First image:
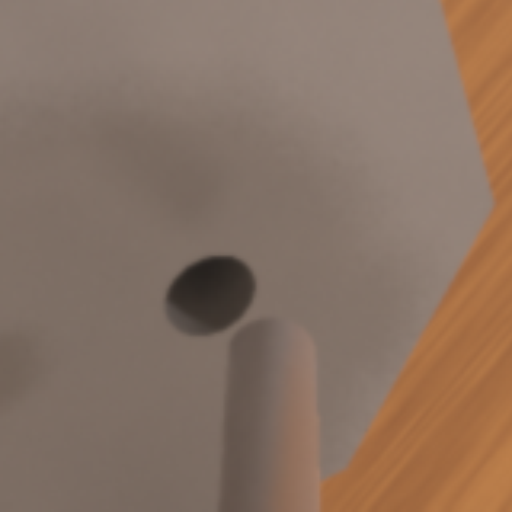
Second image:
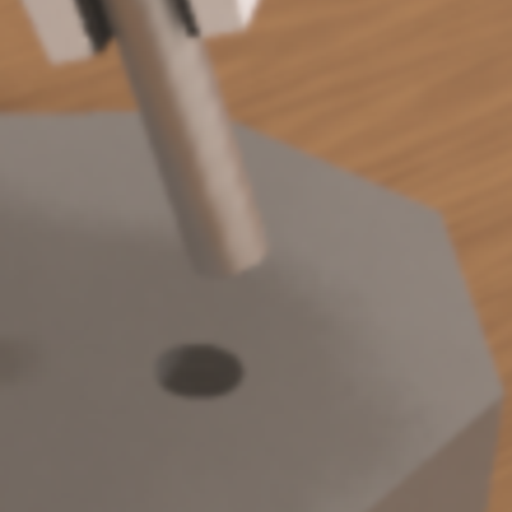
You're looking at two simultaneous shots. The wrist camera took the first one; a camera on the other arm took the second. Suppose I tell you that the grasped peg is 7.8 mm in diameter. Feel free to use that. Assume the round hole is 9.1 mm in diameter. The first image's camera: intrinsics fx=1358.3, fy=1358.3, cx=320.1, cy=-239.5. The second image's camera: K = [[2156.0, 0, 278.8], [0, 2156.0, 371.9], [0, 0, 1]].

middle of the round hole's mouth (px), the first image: (210, 296)
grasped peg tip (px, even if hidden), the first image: (271, 351)
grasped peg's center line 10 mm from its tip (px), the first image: (270, 436)
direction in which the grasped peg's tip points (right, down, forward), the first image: [-0.02, -0.29, 0.96]
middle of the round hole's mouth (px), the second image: (198, 370)
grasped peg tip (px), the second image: (230, 259)
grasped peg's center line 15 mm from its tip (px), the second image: (187, 125)
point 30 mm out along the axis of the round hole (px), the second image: (209, 109)
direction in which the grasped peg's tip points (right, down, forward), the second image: [0.26, 0.81, 0.52]
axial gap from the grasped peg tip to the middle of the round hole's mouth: 11.9 mm
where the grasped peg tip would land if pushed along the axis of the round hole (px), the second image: (225, 357)
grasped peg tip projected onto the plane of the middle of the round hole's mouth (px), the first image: (233, 266)
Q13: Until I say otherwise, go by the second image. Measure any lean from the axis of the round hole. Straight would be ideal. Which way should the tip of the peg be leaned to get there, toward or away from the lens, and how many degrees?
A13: Away from the lens, 4°
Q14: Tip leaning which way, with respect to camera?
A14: Toward the camera.
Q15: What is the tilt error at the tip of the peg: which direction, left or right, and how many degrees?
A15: Right, 18°
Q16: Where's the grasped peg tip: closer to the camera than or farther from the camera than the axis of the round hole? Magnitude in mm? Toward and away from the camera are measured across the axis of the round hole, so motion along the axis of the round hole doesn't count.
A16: 2.4 mm farther
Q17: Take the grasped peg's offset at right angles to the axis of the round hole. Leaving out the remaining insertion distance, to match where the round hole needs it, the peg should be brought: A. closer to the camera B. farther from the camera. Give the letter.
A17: A
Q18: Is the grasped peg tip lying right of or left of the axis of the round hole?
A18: right
